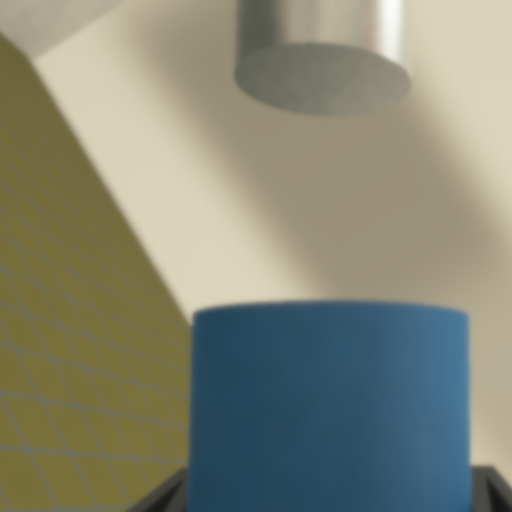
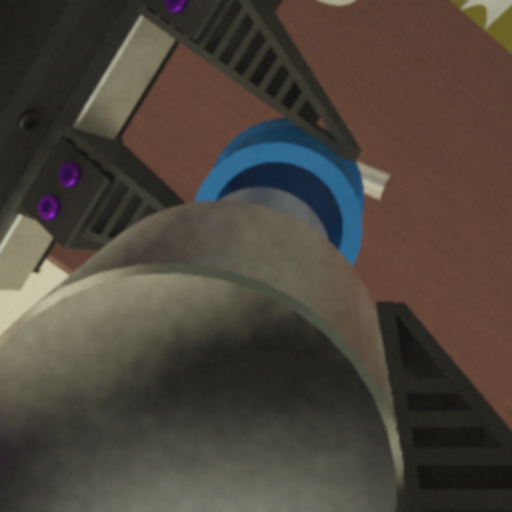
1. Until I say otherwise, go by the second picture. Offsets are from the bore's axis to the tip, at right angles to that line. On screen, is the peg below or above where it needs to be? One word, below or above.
above
